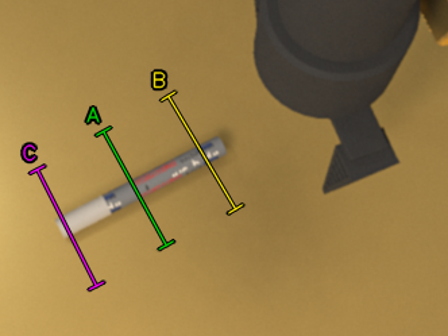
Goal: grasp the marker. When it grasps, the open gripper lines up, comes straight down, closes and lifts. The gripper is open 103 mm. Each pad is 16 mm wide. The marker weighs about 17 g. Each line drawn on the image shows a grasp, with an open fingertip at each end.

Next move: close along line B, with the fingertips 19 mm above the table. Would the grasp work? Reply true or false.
false
